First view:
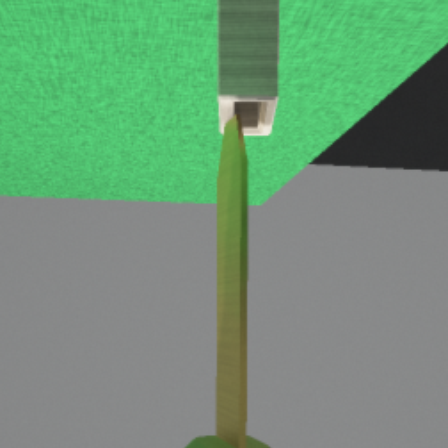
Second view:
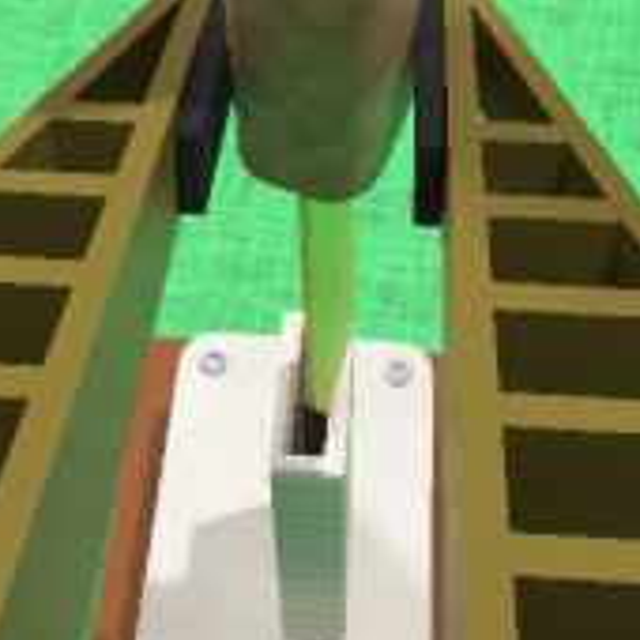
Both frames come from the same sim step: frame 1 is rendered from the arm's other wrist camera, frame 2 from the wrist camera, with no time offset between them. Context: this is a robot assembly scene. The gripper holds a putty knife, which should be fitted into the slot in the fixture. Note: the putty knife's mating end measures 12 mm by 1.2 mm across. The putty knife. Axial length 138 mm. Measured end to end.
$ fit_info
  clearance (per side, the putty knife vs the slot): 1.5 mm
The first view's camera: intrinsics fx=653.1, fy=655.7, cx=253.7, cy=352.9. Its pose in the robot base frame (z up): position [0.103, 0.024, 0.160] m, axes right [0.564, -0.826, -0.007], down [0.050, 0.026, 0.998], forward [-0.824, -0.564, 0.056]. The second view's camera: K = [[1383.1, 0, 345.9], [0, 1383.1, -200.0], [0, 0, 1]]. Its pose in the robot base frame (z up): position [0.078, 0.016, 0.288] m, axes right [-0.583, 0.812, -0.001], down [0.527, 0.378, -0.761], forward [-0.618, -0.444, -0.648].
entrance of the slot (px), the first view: [246, 119]
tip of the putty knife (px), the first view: [232, 119]
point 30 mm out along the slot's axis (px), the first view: [245, 311]
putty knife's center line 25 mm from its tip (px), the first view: [231, 280]
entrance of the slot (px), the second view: [312, 389]
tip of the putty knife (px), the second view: [331, 391]
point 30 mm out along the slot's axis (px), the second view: [307, 249]
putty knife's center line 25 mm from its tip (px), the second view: [329, 277]
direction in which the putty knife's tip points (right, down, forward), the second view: [0.00, 0.76, 0.65]
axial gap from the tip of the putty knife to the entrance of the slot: 0.000 m
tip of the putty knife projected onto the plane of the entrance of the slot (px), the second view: [331, 391]
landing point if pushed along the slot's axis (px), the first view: [232, 118]
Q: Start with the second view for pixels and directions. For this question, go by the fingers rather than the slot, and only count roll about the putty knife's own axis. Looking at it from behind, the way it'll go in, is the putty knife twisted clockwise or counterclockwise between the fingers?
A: clockwise
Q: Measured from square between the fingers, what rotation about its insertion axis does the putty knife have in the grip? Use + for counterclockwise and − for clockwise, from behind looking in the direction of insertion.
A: -18.2°
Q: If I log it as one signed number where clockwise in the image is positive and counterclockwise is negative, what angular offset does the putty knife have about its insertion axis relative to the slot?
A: 18.2°
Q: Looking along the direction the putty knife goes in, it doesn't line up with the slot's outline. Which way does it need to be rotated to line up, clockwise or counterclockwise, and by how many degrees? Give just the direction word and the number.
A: counterclockwise 18.2
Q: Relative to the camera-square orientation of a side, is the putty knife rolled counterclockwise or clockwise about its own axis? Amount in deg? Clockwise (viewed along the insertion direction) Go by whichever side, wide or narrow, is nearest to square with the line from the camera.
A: 22.9 degrees clockwise
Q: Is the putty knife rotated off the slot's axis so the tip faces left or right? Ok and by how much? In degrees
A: 0.0 degrees
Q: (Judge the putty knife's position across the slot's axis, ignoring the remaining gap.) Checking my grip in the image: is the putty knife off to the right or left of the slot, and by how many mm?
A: Right, 2 mm
